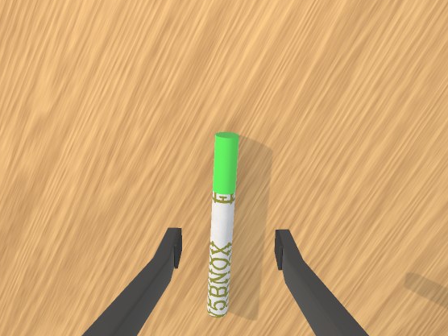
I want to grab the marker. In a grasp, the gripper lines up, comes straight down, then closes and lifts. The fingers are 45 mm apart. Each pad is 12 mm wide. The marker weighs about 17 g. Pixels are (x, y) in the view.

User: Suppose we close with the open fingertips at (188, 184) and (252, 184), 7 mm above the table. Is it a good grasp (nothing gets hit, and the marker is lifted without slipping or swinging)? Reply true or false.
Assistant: true
